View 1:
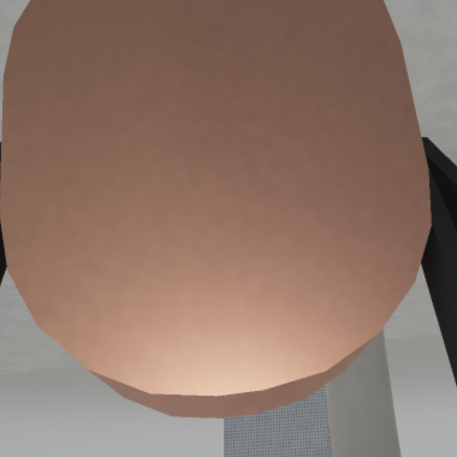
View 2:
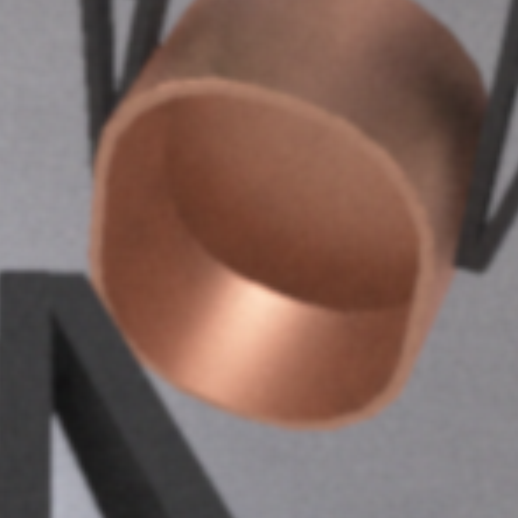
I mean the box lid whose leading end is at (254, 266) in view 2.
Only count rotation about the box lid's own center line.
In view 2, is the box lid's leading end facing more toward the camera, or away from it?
toward
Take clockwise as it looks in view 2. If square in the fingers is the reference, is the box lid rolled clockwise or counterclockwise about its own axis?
clockwise
